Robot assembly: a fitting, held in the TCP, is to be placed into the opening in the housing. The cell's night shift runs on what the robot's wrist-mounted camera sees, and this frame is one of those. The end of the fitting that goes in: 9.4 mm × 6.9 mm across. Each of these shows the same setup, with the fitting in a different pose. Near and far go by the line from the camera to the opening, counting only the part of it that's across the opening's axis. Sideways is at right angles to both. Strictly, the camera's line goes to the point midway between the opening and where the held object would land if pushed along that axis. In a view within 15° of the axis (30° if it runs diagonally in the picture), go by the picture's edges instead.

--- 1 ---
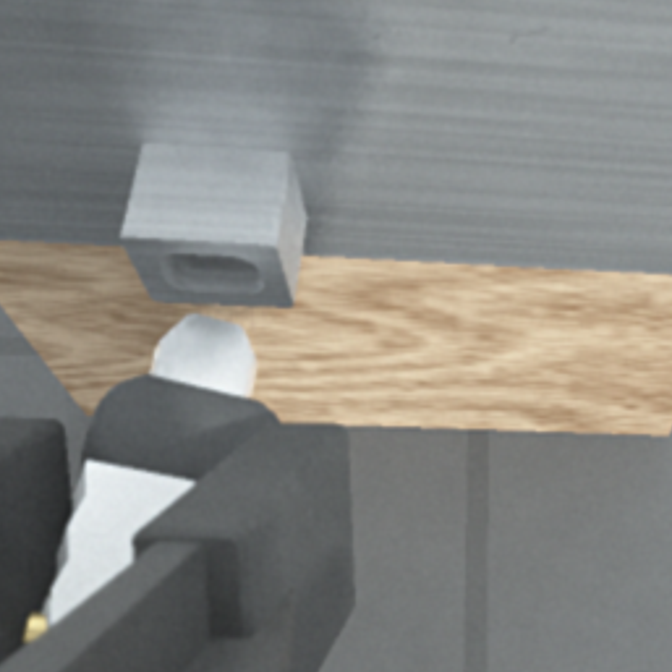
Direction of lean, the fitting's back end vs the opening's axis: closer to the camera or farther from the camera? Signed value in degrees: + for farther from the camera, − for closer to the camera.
0

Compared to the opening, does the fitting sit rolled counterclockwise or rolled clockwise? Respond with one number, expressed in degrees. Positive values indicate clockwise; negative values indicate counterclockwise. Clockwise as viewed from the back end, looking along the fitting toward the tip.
24

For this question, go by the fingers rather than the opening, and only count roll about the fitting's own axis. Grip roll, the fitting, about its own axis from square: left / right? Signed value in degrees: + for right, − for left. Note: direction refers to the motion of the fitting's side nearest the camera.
30

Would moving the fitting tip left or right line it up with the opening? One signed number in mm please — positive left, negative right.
1.1

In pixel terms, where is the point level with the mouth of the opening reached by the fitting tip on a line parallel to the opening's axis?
(220, 294)

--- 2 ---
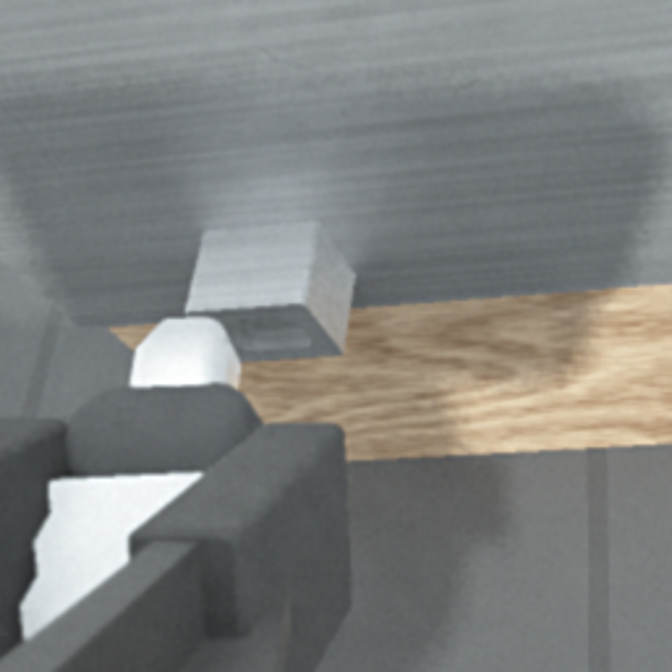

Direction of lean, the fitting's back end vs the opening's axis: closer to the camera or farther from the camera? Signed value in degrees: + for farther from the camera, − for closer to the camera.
-2

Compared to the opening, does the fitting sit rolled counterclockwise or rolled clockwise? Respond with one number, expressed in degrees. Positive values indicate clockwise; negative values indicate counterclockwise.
10

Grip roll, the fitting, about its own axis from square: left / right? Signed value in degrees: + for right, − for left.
0

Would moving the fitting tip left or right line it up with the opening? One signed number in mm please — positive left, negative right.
-7.3

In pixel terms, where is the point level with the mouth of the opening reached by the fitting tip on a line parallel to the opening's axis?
(208, 268)

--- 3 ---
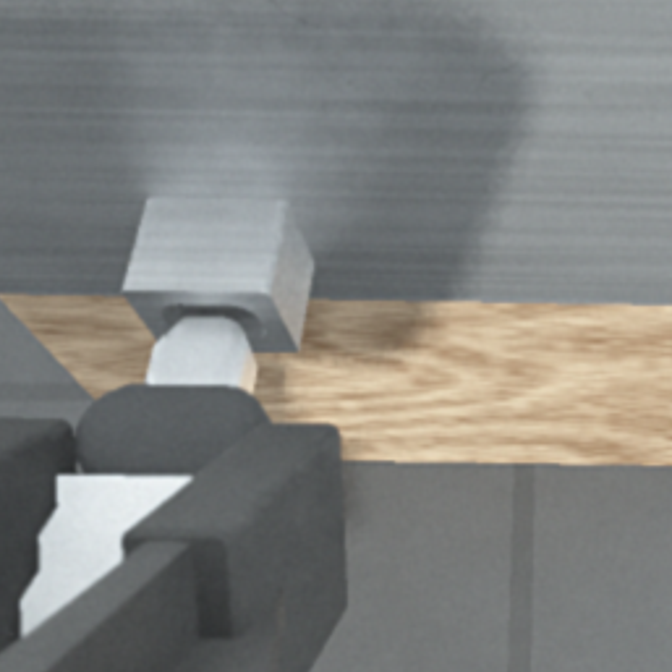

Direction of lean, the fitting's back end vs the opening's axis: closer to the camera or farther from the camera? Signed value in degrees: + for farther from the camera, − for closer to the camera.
0

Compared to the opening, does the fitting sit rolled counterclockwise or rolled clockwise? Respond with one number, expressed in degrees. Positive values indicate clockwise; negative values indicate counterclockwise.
0

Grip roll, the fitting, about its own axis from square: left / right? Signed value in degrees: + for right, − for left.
0

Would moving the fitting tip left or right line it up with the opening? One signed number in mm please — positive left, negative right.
0.0

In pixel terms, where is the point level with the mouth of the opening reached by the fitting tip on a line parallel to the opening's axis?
(214, 323)

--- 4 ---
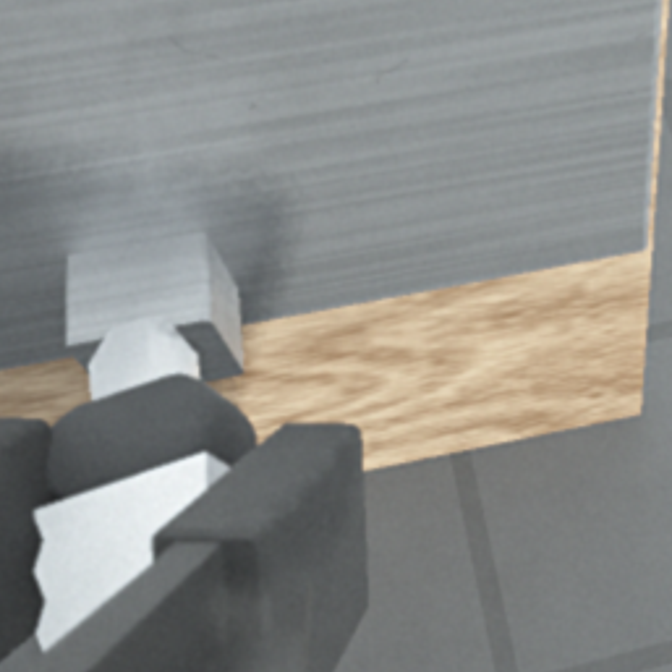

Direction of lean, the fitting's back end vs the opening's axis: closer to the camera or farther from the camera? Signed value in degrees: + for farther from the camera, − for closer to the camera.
0

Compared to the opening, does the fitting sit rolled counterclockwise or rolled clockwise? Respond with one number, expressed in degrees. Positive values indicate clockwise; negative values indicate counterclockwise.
-12

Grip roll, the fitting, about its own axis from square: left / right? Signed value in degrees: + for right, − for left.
-11

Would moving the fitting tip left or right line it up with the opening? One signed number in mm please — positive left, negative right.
-1.6

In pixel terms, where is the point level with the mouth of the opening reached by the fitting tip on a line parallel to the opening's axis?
(141, 330)

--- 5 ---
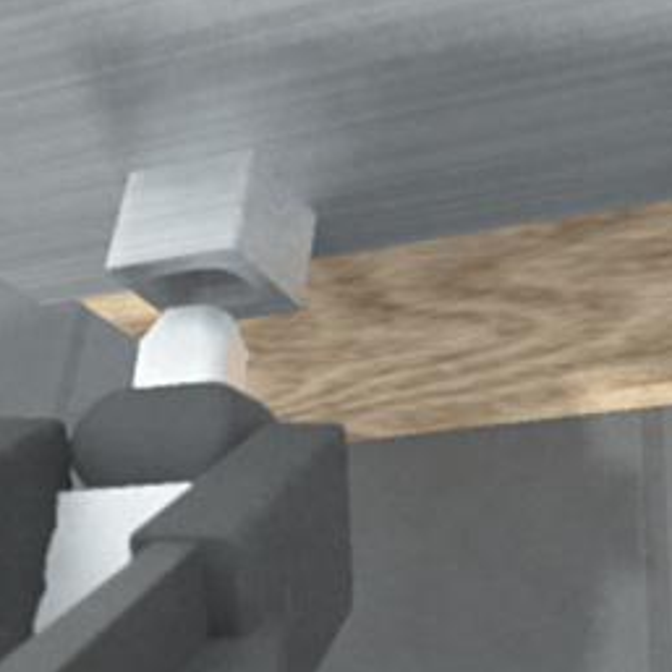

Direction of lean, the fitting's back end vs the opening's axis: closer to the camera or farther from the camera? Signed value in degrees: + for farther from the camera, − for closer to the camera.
6

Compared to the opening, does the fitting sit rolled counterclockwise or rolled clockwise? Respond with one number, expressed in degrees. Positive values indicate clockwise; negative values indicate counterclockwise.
2

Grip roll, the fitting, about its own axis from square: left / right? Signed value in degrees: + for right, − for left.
-15

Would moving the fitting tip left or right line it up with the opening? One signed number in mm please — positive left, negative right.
-0.2

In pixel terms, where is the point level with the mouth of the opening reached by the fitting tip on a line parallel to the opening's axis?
(202, 299)
